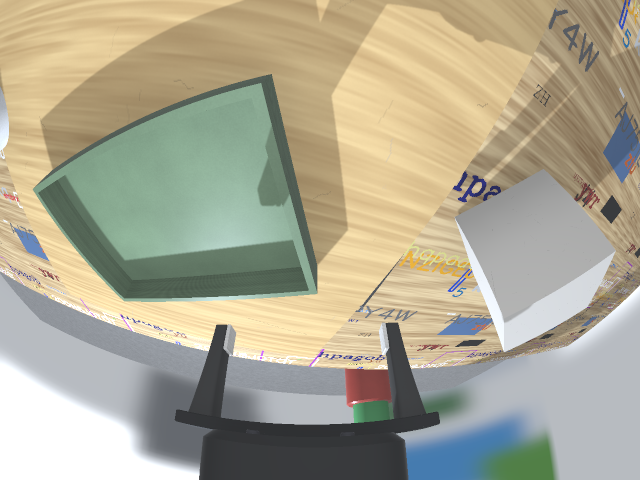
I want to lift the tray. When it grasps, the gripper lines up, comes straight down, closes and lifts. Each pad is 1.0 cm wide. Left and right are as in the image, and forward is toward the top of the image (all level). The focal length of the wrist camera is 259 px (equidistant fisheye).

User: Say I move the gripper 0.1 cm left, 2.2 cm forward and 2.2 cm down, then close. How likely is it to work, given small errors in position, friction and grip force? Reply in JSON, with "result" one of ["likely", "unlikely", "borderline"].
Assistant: {"result": "borderline"}

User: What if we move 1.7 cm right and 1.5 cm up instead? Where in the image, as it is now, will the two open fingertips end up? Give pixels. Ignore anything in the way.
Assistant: (261, 356) and (415, 350)

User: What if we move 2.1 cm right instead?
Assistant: (272, 330) and (418, 323)

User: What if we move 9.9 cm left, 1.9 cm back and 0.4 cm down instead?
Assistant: (120, 320) and (209, 331)

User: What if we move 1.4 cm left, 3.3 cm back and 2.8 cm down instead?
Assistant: (234, 312) and (344, 312)

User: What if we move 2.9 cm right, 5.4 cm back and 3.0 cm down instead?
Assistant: (297, 326) and (398, 321)

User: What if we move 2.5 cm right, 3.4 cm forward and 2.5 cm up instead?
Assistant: (263, 350) and (464, 336)
